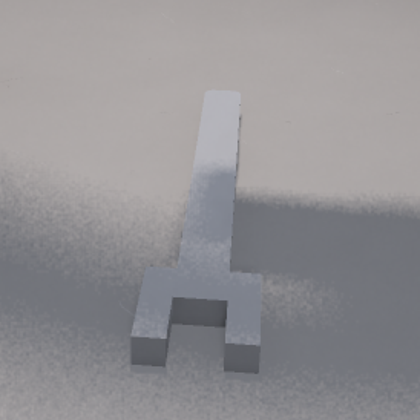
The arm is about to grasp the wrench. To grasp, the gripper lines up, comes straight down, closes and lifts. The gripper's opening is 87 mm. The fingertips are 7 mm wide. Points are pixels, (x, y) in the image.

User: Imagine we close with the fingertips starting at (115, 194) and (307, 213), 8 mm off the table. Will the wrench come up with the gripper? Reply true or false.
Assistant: true
